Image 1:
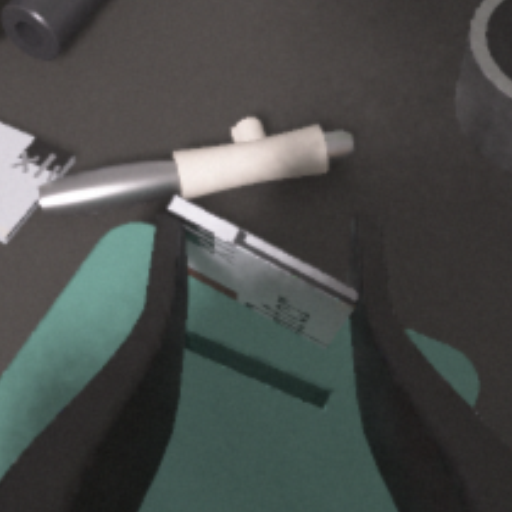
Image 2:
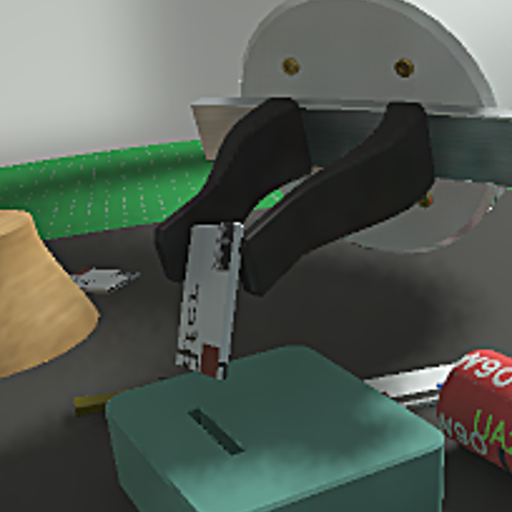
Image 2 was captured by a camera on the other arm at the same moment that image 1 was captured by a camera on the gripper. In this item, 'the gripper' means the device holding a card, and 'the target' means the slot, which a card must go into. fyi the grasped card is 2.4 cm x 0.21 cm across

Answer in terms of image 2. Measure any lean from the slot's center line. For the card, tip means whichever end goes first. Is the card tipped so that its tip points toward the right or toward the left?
Its tip points toward the left.
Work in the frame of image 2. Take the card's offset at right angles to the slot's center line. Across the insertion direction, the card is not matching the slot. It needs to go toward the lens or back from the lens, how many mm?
Back from the lens, 1 mm.
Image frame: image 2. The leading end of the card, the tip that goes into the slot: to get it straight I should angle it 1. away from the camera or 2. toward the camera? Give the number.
1
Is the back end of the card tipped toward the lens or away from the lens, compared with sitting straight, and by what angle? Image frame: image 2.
Away from the lens, 18°
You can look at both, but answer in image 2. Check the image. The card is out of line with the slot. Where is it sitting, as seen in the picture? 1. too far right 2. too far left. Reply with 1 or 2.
2
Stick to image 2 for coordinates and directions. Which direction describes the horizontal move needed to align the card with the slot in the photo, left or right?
Right
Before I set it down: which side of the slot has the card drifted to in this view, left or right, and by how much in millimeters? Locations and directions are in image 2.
Left, 2 millimeters
